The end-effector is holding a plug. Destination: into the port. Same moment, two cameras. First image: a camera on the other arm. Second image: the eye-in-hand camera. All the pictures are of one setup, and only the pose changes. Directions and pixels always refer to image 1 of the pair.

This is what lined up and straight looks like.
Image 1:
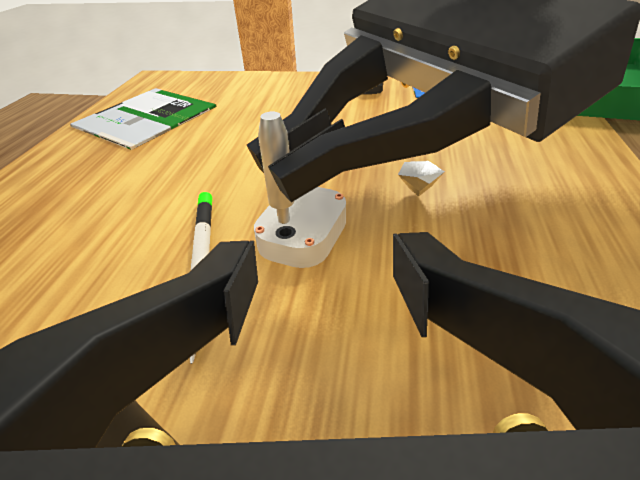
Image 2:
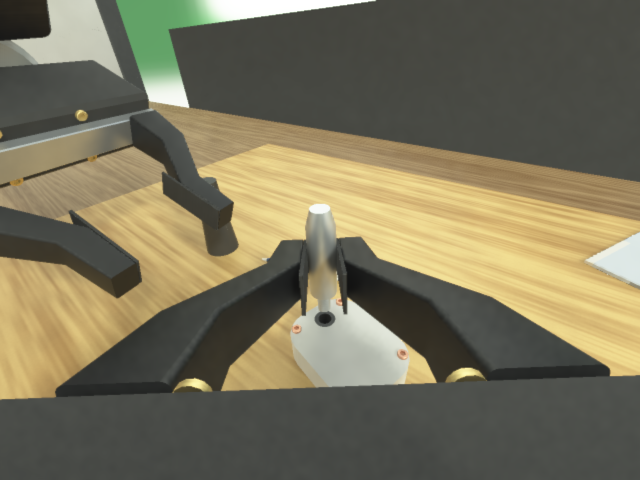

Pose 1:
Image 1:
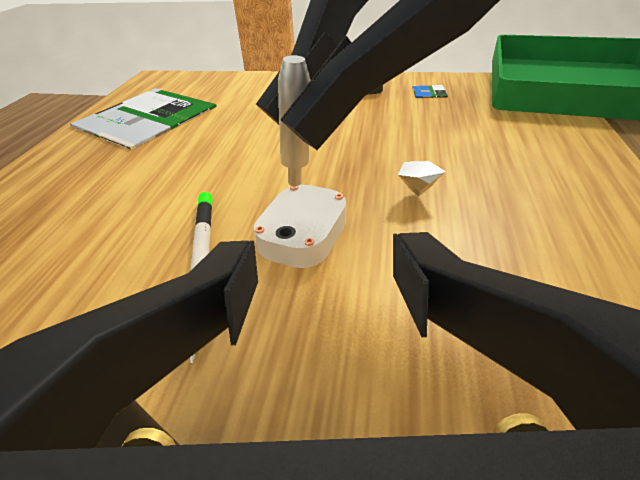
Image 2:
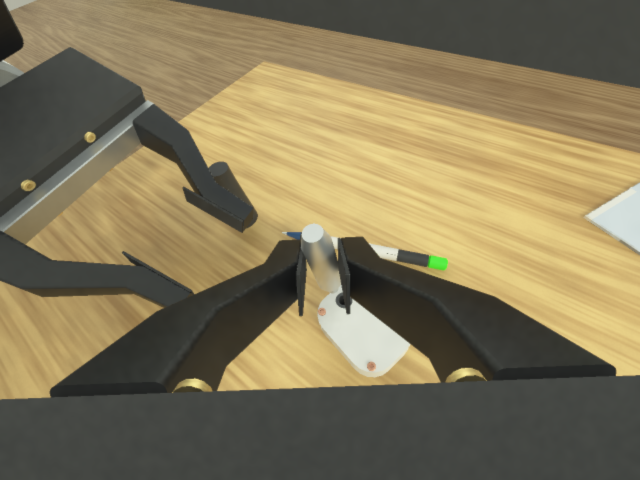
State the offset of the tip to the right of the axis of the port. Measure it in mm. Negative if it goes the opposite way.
6

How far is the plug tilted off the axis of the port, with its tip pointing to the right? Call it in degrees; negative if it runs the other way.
-4

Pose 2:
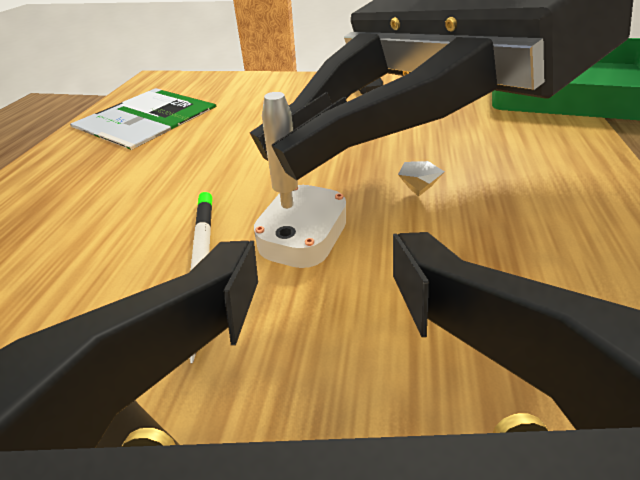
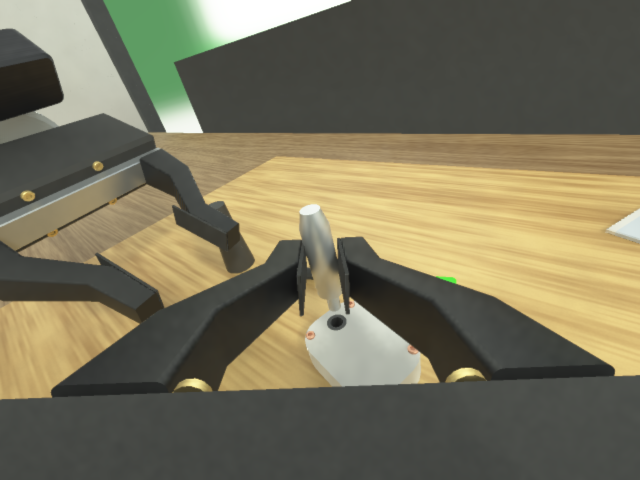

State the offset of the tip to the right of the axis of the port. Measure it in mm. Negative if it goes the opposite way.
2

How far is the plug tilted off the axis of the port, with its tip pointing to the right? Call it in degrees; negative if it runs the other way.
0

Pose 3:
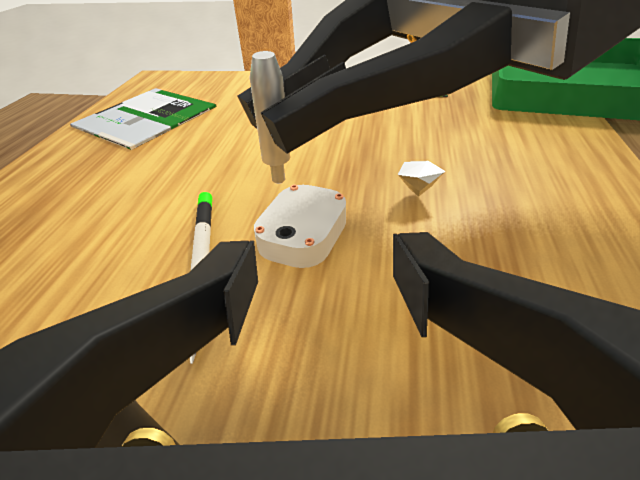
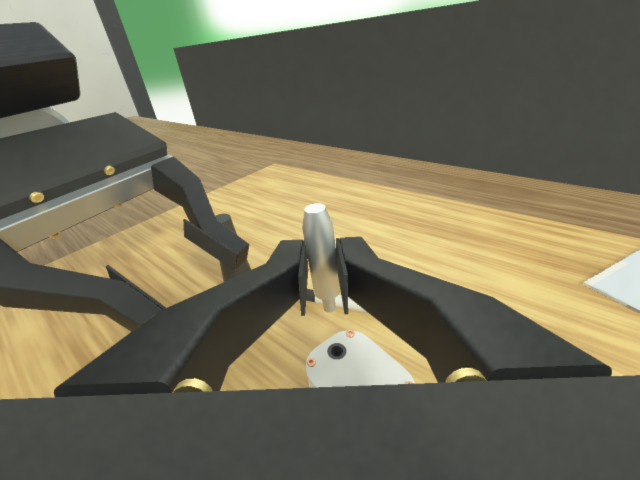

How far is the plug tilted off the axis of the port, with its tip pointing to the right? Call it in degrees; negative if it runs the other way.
0

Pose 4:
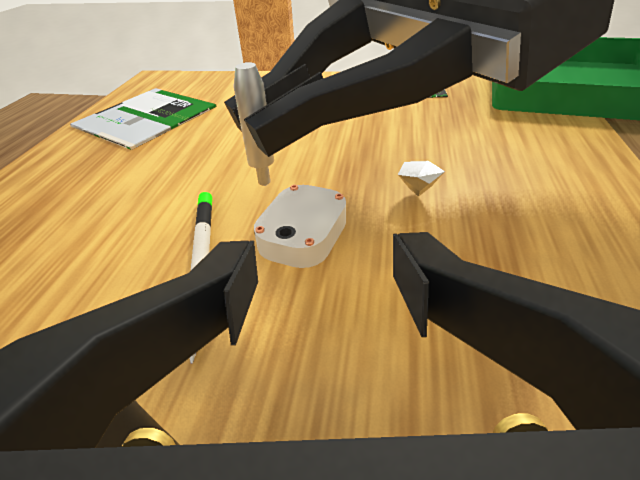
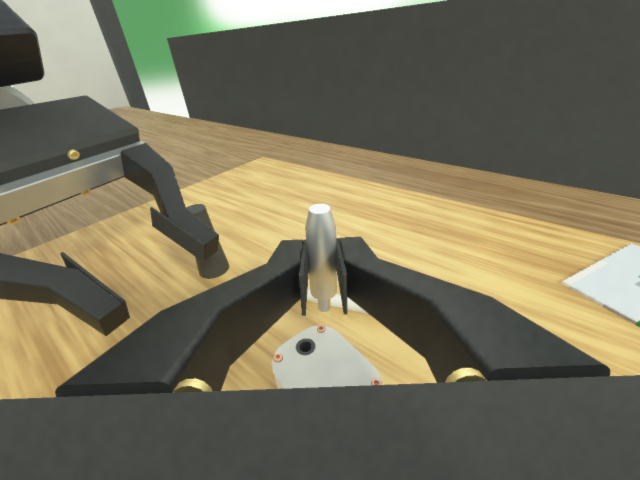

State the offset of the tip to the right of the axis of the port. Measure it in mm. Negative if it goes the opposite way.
-6

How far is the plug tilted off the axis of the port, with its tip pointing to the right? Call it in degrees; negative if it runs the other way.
0
